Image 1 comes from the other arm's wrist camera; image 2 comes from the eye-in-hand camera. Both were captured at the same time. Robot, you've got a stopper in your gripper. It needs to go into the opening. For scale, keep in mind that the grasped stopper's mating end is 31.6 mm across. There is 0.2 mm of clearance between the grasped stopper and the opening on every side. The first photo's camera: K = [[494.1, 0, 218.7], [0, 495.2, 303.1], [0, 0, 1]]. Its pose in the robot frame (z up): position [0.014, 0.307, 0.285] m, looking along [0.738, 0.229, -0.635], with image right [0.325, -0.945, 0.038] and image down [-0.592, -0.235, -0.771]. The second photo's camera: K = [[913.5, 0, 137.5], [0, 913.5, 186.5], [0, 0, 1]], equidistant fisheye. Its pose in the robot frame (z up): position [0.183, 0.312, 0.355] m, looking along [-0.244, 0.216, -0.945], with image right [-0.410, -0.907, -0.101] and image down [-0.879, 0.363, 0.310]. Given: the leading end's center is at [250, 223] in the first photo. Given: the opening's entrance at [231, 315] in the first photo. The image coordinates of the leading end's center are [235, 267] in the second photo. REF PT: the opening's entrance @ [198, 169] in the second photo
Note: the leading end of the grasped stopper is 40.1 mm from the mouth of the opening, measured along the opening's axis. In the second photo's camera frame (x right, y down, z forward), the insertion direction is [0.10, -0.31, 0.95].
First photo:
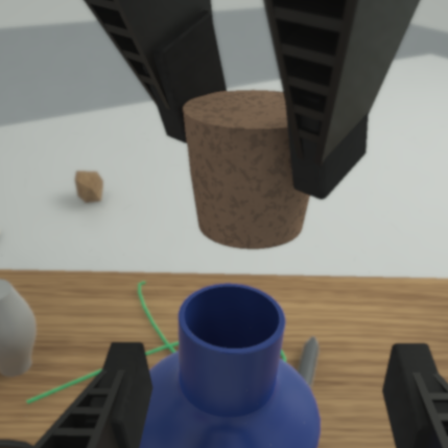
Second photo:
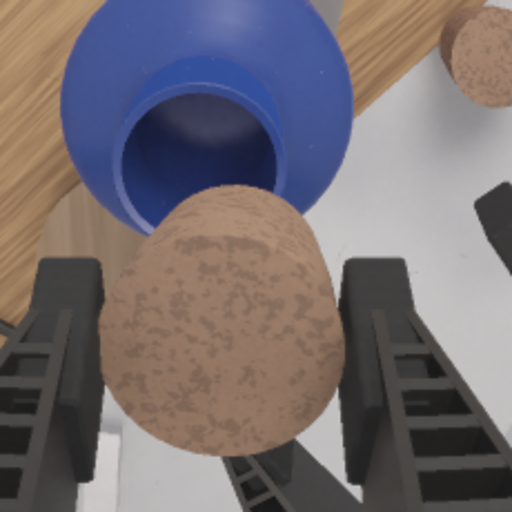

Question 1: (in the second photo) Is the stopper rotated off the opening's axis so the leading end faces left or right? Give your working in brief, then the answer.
Leading end at [235, 267]
30 mm back along its center line: [219, 352]
If it were straight, that would be at [235, 355]
The difference has a component of 15.8 px left
At about 7.49 px/mm, that's 15.8 / 7.49 = 2.1 mm
Its tail end leans asin(2.1 / 30) = 4° that way, so its leading end points right
So: right
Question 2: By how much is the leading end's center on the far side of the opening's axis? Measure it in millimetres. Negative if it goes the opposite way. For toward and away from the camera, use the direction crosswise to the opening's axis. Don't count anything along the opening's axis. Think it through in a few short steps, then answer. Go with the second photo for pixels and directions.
The second photo: leading end at [235, 267], opening at [198, 169]
The first photo: leading end at [250, 223], opening at [231, 315]
Let g be the gap along the axis, d the offset away from the second photo's camera, and s the offset to the right in the second photo
s ≈ 7.8 mm
In the second photo it looks 15.1 mm out along the axis: 0.29 g + 0.95 d - 0.07 s = 15.1
In the first photo it looks 25.1 mm out along the axis: 0.76 g - 0.49 d - 0.43 s = 25.1
Solving: g = 40.2 mm, d = 4.2 mm
So: 4.2
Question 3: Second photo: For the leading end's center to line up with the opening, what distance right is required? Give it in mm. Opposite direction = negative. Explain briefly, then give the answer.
Leading end at [235, 267], opening at [198, 169]
Gap along the axis ≈ 40.1 mm
Pushed straight in, it lands at [235, 190]
Its miss has a component of 38.2 px right
Scale that way ≈ 4.9 px/mm
Offset = 38.2 / 4.9 = 7.8 mm
So: -7.8
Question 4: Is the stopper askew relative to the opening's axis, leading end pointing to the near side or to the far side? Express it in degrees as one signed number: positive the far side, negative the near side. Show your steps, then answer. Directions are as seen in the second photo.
If it were straight, the stopper would be seen about 23° from end-on
It's seen about 23° from end-on
Its tail end leans 23 - 23 = 0°
So: 0
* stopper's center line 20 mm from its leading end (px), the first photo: [252, 150]
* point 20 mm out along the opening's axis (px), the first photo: [235, 266]
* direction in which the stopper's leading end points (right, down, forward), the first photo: [0.00, 0.81, 0.59]
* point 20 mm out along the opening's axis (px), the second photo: [194, 201]
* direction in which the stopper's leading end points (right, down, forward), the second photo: [0.17, -0.29, 0.94]
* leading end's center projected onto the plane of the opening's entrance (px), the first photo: [240, 332]
